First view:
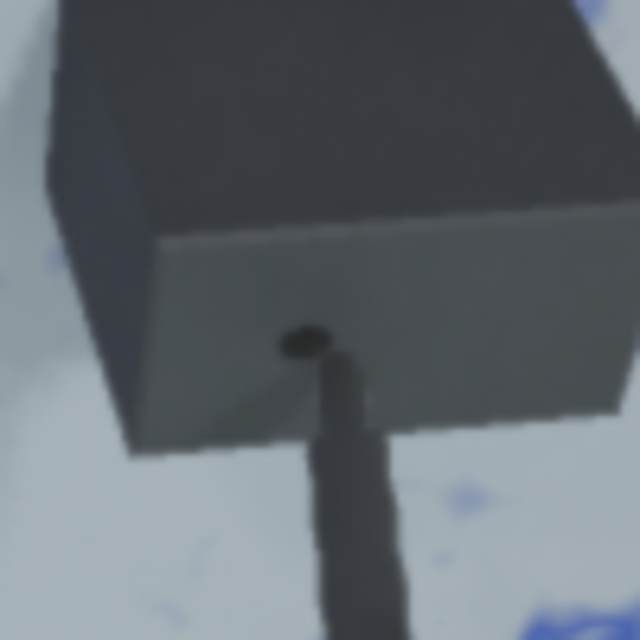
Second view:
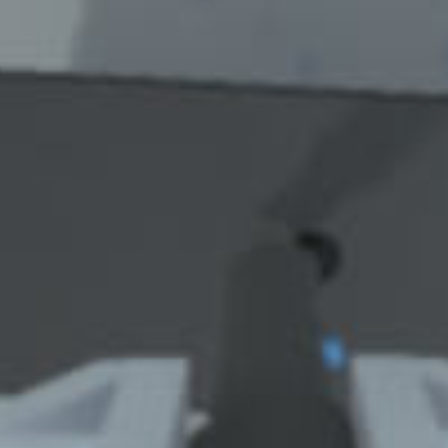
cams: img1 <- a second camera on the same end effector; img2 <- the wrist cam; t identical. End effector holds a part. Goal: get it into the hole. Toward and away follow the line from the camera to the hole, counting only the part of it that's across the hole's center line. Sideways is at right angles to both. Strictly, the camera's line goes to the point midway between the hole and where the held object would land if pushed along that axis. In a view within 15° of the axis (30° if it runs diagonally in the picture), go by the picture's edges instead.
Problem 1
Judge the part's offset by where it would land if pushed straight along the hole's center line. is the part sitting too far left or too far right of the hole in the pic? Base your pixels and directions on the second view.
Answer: too far left
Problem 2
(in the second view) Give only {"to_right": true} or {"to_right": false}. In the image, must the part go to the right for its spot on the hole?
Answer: {"to_right": true}
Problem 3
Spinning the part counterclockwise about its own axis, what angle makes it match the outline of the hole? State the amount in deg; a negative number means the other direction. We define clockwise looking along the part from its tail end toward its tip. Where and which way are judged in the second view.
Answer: -15
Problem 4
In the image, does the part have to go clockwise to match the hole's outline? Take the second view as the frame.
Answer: Yes.
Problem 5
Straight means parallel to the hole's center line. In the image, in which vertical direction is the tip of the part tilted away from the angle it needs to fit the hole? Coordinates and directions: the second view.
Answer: Up
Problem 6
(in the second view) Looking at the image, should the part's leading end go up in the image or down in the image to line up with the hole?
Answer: down
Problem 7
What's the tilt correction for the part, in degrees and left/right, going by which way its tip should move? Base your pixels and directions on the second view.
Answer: 13° right
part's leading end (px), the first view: [338, 358]
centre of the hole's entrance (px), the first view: [305, 344]
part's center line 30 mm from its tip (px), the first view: [359, 563]
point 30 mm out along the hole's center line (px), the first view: [403, 594]
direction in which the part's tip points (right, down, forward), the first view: [0.03, -0.64, 0.76]
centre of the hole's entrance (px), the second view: [309, 257]
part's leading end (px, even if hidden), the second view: [268, 237]
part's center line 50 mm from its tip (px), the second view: [270, 408]
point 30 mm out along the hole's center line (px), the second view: [208, 267]
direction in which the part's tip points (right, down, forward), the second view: [-0.01, -0.30, 0.96]
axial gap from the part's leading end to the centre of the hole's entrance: 1 mm
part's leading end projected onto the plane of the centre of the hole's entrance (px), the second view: [271, 236]
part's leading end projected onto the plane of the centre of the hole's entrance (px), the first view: [336, 352]
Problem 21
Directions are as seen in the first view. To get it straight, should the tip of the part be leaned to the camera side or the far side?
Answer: Lean it 14° to the camera side.
